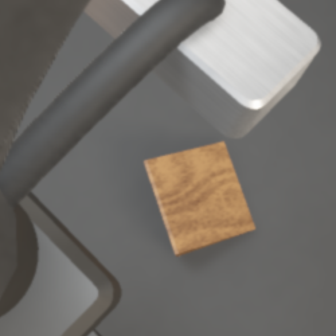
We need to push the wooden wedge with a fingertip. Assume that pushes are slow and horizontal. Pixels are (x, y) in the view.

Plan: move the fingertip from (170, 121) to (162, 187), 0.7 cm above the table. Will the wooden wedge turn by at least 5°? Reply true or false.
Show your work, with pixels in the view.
In the view, it goes mostly down.
The center of mass is at (189, 200).
The push's line passes left of the center of mass.
Pushing down, left of the center of mass, turns it counterclockwise.
Answer: true
